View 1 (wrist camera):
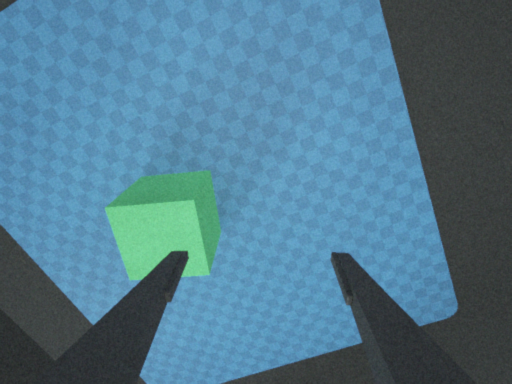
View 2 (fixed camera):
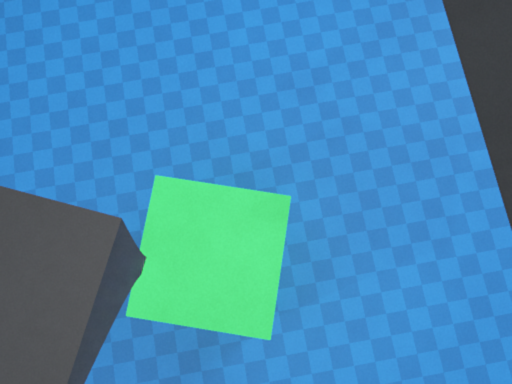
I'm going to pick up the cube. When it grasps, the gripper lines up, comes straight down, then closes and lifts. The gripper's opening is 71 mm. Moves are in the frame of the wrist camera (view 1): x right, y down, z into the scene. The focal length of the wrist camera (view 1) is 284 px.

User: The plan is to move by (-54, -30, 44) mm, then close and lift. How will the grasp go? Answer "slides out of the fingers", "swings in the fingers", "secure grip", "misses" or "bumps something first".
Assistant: secure grip

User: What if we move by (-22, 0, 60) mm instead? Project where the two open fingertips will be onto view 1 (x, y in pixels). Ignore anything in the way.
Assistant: (177, 235) and (277, 236)

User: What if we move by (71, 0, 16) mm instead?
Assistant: (322, 247) and (451, 249)
